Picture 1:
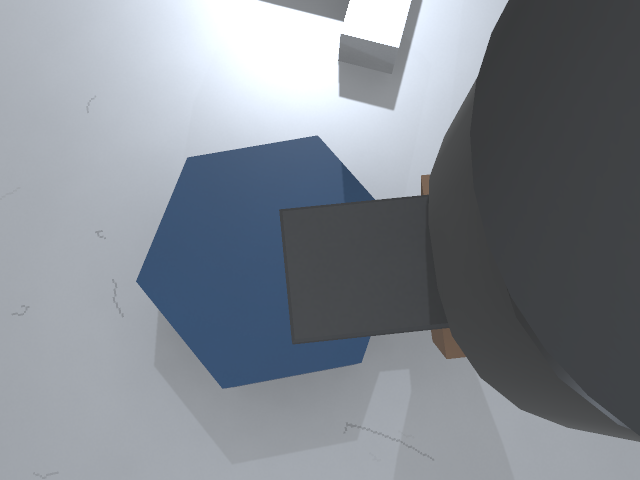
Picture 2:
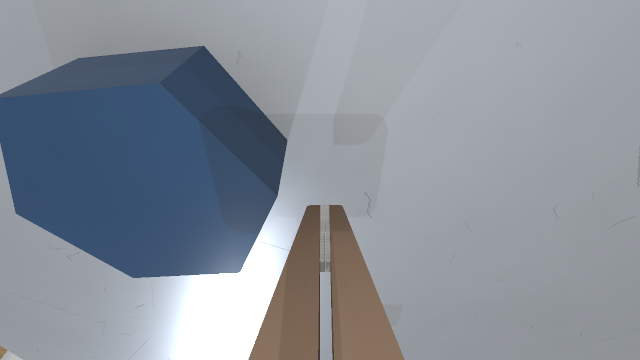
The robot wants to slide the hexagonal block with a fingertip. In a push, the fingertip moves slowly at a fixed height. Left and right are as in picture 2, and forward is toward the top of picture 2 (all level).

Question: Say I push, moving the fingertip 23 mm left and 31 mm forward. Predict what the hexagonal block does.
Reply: It slides, and turns counterclockwise by about 25° (seen from above).

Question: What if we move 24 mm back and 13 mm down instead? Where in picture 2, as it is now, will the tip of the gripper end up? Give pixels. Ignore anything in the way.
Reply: [324, 227]

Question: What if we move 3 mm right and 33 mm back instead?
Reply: [331, 261]

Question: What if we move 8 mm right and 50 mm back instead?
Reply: [338, 281]

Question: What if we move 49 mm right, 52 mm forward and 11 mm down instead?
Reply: [475, 71]
